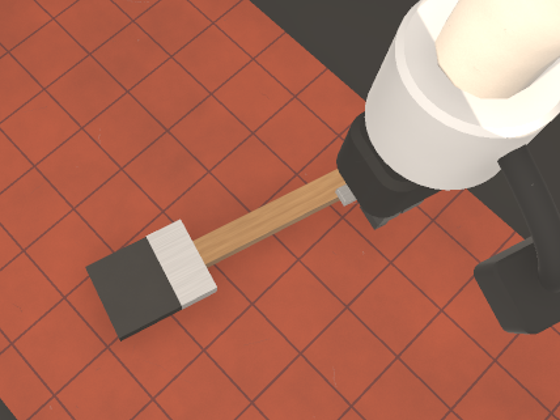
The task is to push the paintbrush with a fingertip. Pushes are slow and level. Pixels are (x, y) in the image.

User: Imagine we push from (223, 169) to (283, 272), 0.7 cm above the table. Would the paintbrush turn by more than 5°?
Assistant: Yes.
